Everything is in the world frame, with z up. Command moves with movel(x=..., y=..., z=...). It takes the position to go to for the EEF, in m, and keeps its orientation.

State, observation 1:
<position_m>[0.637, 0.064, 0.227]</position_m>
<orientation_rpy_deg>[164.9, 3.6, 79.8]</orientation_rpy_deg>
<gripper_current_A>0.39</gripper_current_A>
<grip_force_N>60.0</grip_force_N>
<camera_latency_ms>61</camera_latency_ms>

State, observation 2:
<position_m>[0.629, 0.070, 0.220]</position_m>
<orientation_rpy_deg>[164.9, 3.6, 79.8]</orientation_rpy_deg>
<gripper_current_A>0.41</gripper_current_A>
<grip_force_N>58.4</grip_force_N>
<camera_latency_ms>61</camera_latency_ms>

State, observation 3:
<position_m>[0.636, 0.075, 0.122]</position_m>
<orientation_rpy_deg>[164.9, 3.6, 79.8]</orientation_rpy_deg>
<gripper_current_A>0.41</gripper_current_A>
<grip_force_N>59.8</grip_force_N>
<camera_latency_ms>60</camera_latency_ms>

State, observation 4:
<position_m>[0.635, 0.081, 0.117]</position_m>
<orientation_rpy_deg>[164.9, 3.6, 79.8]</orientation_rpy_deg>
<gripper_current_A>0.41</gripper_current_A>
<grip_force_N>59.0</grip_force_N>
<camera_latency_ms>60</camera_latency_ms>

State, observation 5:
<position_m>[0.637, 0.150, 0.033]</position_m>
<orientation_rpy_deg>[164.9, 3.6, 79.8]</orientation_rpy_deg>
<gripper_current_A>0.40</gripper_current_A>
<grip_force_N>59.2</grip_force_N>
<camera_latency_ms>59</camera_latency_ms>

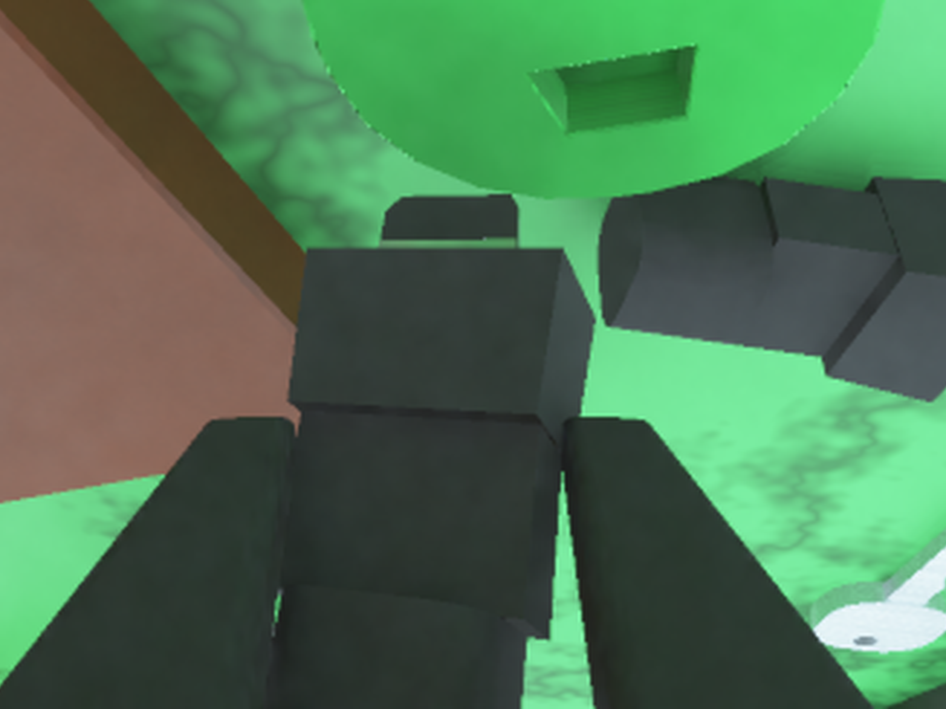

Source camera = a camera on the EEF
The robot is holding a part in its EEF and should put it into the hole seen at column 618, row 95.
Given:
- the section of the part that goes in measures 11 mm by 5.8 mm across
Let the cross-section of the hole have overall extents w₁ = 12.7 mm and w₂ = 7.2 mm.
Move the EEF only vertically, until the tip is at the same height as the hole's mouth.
movel(x=0.637, y=0.150, z=0.029)
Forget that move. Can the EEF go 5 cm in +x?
movel(x=0.687, y=0.150, z=0.033)
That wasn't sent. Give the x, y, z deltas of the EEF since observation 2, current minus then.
[0.008, 0.080, -0.187]
